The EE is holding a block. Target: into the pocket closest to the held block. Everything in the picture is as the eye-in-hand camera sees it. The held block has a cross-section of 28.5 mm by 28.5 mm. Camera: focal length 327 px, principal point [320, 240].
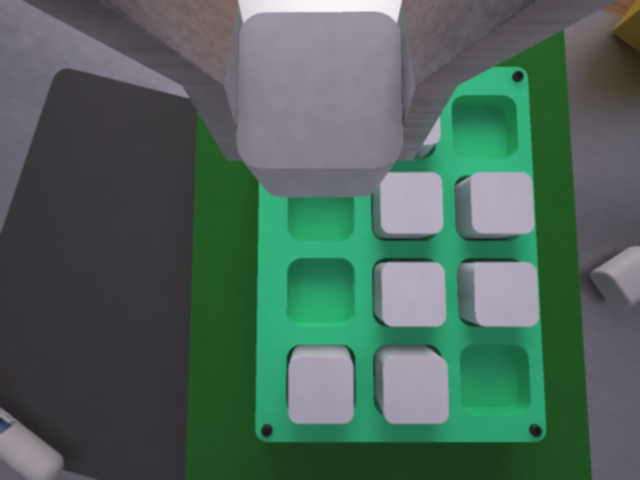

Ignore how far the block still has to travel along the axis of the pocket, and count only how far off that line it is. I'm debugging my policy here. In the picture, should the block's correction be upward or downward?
Downward
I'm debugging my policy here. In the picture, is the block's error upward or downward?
Upward
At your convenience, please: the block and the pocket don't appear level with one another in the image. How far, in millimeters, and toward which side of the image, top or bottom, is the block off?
Toward the top, 1.8 mm
